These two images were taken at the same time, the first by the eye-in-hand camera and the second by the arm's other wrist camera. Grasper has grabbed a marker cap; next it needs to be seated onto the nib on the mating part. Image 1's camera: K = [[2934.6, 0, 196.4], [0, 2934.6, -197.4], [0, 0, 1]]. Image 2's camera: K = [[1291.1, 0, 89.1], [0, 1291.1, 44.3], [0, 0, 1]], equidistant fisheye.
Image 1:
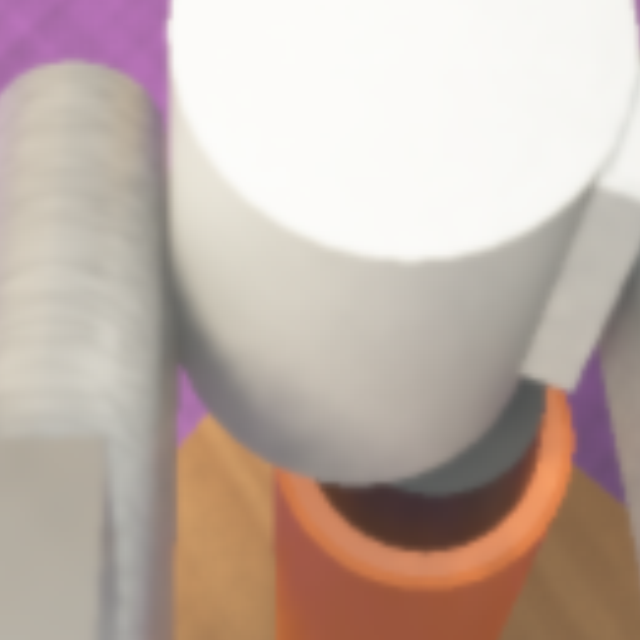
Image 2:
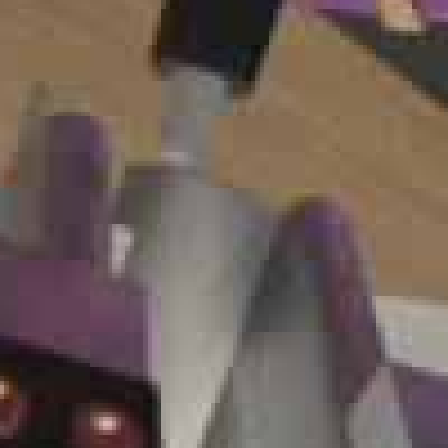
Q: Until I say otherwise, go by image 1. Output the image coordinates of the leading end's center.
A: (351, 305)
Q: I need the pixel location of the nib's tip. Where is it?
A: (441, 338)
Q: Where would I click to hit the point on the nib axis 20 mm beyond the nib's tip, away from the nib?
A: (463, 228)
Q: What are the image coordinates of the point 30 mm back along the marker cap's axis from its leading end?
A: (392, 90)
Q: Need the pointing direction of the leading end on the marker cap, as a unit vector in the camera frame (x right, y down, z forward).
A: [-0.01, 0.44, 0.90]
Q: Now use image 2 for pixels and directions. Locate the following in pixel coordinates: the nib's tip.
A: (176, 155)
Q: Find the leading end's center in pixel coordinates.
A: (203, 190)
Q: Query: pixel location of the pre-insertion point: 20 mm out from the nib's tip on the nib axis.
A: (120, 331)
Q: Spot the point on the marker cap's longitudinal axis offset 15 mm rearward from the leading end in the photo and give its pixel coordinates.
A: (157, 318)
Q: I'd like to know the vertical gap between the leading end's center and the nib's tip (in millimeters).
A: 2 mm
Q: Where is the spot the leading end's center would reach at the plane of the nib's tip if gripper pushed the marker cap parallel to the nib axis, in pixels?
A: (209, 170)
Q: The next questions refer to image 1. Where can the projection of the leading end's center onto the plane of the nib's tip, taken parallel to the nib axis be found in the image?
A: (350, 316)
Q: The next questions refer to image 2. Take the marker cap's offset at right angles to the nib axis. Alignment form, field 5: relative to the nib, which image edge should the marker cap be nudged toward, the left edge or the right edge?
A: Left edge
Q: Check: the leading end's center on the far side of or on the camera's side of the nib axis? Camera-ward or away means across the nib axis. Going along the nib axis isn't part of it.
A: far side
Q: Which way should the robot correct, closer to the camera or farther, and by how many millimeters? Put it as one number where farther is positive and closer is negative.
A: -2 mm
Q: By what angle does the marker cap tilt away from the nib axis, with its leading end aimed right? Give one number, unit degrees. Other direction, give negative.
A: +3
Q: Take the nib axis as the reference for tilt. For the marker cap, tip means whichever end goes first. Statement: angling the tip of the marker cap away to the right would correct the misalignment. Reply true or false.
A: false
